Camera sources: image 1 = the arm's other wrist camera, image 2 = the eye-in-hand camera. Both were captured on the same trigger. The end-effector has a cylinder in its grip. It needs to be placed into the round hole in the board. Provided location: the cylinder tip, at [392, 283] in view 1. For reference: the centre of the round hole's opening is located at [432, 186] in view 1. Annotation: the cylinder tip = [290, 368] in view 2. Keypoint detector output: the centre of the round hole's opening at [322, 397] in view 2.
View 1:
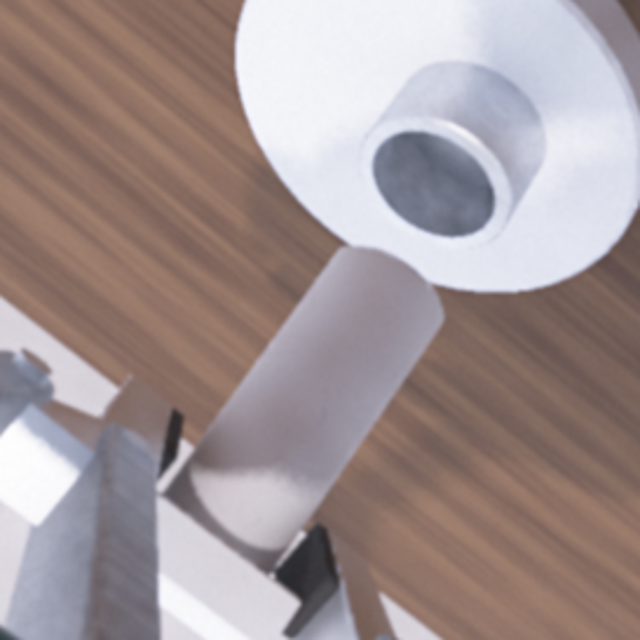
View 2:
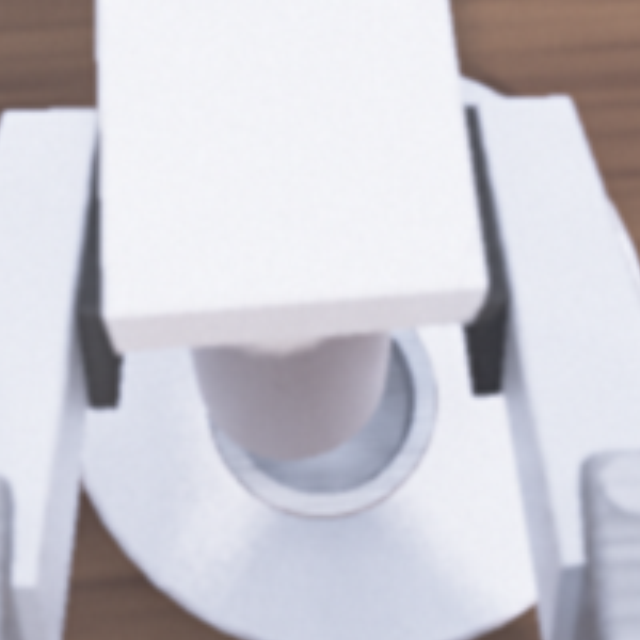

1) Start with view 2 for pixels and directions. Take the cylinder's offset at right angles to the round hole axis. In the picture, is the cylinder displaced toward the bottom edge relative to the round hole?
No

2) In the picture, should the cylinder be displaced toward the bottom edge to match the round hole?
Yes

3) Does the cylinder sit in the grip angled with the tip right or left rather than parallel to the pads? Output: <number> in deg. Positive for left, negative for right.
0

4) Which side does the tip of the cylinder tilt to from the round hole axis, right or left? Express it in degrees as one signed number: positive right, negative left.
1

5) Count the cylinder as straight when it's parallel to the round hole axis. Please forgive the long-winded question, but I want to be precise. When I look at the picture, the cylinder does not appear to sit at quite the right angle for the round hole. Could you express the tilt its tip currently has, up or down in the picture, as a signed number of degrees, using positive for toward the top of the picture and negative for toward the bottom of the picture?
-12°

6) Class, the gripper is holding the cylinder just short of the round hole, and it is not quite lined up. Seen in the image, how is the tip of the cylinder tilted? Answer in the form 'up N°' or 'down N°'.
down 12°
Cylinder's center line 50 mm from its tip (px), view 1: [214, 536]
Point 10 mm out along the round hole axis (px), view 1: [405, 225]
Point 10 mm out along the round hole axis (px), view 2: [325, 392]
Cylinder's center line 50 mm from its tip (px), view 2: [284, 186]
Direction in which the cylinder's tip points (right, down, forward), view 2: [-0.02, 0.46, 0.89]
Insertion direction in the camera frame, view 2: [-0.05, 0.26, 0.96]
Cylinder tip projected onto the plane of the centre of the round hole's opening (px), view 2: [289, 380]
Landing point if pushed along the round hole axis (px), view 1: [442, 206]
